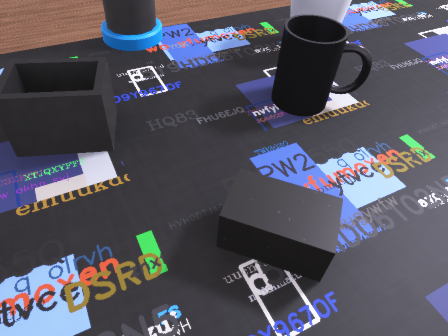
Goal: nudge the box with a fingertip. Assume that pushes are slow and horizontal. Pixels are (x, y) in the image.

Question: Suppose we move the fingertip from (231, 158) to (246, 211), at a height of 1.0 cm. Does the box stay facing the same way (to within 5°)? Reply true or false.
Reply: false
